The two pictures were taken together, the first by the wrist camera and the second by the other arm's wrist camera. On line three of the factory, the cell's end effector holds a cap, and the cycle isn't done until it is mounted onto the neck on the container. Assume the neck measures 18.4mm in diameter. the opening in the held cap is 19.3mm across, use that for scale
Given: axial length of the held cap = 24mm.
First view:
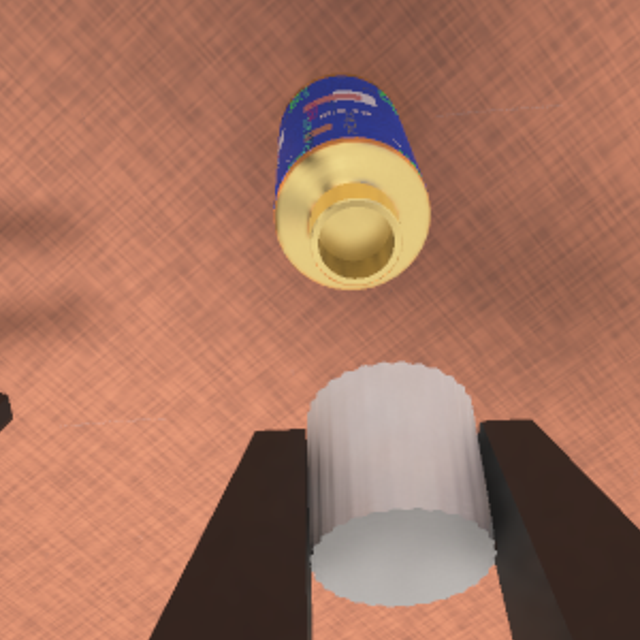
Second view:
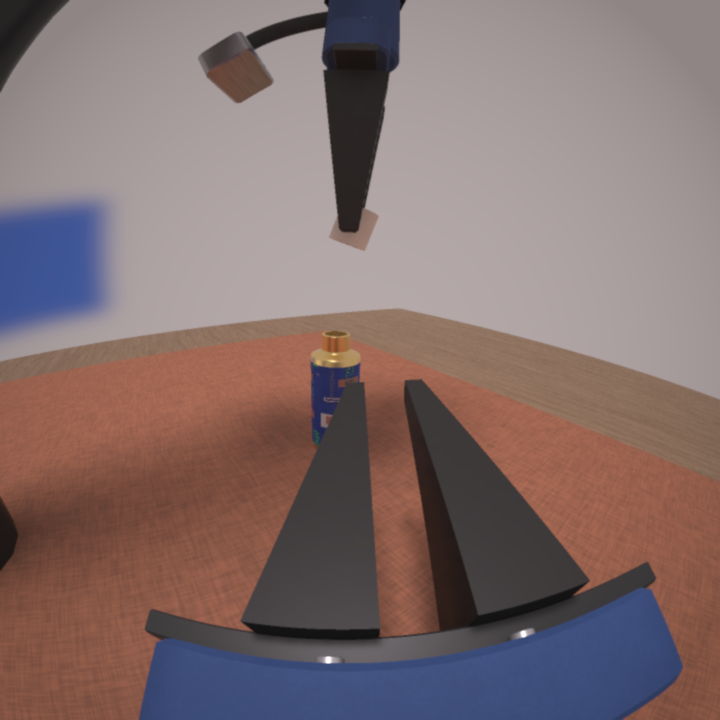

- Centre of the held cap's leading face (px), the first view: [389, 417]
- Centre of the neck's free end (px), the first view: [356, 243]
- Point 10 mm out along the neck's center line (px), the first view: [359, 262]
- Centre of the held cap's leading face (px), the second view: [346, 244]
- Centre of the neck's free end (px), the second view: [336, 333]
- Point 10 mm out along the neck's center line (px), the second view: [336, 318]
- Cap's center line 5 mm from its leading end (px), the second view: [349, 236]
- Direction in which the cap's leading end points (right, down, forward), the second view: [-0.36, 0.88, 0.30]
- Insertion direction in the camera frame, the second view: [-0.04, 0.95, 0.30]
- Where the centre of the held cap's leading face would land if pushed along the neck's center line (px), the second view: [343, 333]
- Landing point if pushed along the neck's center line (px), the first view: [364, 266]
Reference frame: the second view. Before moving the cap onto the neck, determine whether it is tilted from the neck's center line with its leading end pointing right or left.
Left
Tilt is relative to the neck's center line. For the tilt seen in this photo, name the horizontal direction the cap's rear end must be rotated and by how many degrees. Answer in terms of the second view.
Left, 19°
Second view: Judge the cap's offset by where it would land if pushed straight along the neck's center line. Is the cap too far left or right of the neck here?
right
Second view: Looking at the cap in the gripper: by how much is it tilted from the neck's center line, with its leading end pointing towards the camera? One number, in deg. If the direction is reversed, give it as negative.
-2
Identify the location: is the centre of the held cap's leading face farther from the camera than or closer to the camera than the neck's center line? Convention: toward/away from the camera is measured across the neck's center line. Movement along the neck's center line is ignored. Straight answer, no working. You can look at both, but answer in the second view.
Farther
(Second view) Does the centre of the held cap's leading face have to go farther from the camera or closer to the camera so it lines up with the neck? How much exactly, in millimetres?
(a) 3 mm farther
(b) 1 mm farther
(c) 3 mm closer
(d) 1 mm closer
d
